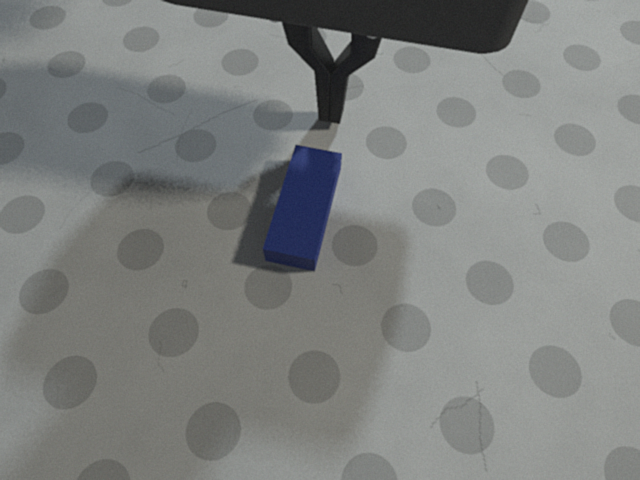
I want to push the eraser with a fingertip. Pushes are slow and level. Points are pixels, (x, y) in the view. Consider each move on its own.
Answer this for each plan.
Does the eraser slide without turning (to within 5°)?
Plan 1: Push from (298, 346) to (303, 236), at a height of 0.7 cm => Yes.
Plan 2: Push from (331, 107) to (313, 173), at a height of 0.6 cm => Yes.
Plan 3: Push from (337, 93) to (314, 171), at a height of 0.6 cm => Yes.
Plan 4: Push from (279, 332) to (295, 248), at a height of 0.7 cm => Yes.
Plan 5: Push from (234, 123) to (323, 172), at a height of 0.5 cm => No.
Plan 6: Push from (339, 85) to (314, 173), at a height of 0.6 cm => Yes.
